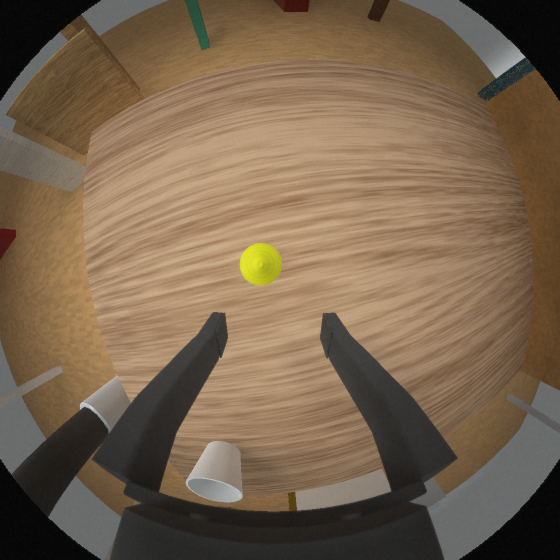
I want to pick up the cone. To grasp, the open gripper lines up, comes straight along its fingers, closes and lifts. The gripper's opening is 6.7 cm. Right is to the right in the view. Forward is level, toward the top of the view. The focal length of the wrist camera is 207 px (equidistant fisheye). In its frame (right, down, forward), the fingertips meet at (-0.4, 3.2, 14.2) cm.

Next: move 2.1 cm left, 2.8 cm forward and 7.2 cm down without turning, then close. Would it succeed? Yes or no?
No
